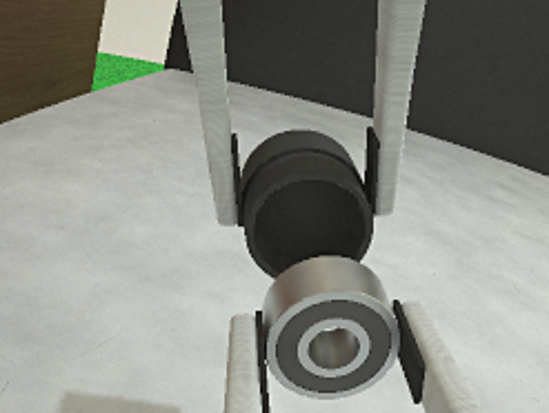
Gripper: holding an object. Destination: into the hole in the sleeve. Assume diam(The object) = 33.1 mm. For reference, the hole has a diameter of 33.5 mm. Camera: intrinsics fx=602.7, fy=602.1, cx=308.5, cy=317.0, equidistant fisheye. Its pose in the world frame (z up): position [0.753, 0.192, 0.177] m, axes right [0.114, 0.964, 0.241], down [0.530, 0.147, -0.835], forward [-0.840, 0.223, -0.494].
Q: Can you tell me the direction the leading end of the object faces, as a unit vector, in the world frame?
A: [-1.00, 0.00, 0.04]
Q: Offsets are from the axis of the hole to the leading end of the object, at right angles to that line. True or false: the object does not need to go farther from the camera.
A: True
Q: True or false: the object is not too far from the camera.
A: False
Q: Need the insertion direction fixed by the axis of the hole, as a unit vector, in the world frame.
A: [-1.00, 0.00, 0.04]
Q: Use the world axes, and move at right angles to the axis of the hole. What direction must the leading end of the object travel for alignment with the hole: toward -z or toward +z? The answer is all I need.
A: +z
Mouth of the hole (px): (310, 232)
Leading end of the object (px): (325, 311)
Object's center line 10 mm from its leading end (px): (330, 334)
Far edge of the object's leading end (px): (336, 359)
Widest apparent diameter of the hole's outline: 112 px
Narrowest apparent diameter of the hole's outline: 99 px
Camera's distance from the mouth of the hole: 18.0 cm
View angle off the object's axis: 35 degrees
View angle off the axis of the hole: 27 degrees
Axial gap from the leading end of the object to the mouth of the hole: 31.0 mm
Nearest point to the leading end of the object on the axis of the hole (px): (323, 286)
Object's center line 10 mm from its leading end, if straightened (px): (330, 334)
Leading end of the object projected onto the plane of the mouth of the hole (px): (312, 255)
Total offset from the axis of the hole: 7.9 mm
